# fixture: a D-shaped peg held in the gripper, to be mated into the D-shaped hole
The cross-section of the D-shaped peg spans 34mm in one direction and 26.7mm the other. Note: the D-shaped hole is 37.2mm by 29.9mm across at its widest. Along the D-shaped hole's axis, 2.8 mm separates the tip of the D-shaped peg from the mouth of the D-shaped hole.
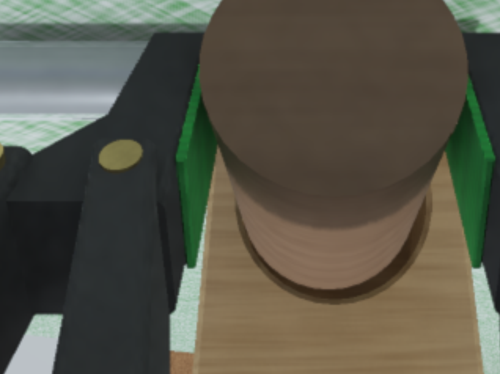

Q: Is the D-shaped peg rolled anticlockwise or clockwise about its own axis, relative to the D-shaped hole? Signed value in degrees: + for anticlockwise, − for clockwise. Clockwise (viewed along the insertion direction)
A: 0

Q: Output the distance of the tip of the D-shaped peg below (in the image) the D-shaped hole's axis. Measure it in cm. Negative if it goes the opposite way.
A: 0.05

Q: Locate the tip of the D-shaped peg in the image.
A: [327, 191]

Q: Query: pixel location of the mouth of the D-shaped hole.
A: [333, 192]

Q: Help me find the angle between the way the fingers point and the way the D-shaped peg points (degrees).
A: 60

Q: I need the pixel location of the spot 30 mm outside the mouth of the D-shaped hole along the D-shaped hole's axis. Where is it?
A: [336, 142]

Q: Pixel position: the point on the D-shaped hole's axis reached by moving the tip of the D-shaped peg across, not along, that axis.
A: [333, 188]

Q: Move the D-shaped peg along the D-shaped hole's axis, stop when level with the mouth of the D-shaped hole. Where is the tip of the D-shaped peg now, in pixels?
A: [327, 195]

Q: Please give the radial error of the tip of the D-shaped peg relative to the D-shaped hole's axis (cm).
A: 0.12
